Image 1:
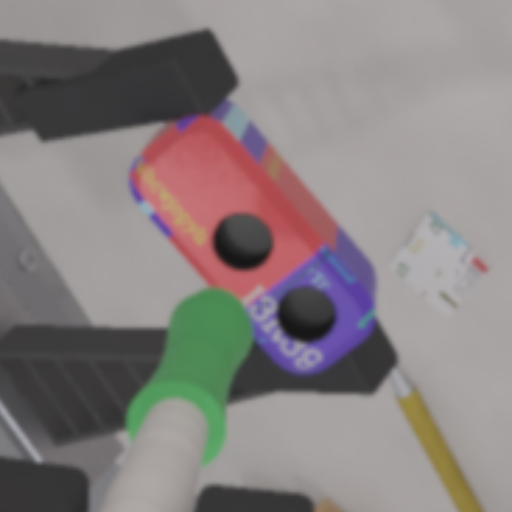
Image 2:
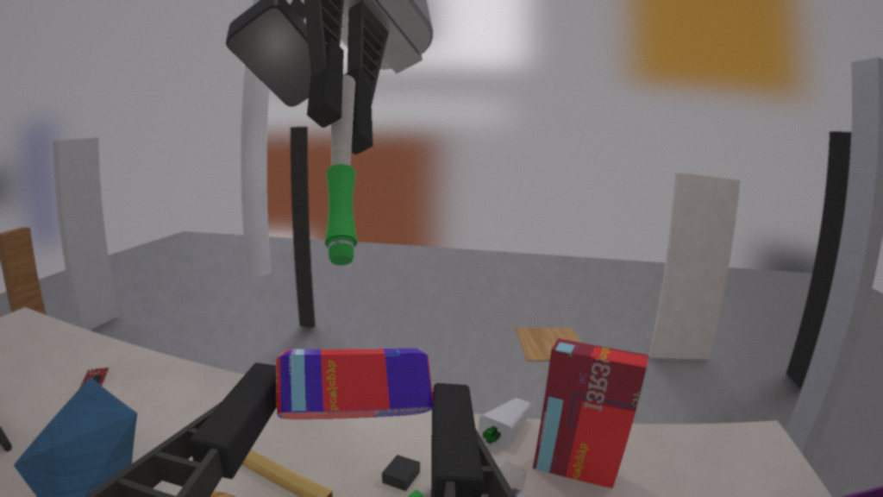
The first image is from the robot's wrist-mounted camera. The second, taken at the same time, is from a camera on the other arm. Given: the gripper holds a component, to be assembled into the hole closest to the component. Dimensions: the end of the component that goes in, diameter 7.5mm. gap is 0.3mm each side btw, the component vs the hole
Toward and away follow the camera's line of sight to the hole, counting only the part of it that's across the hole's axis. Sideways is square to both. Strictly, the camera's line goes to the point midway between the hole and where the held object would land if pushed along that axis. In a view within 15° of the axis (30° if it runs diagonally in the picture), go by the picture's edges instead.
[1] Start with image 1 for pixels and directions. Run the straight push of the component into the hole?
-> Yes. It's lined up and straight, so guide it straight in.
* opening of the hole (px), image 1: (242, 242)
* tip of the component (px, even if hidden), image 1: (216, 313)
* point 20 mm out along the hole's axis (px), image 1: (225, 290)
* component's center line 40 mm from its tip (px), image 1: (164, 462)
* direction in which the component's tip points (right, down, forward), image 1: [0.01, -0.17, 0.99]
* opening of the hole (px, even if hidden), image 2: (344, 355)
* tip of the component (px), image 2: (341, 260)
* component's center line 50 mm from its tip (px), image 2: (341, 134)
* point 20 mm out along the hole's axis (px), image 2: (342, 287)
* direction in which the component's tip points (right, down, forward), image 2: [0.12, 0.88, -0.45]
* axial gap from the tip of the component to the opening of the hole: 28.5 mm
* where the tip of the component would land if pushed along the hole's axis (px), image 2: (344, 355)
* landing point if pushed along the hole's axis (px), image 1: (242, 242)
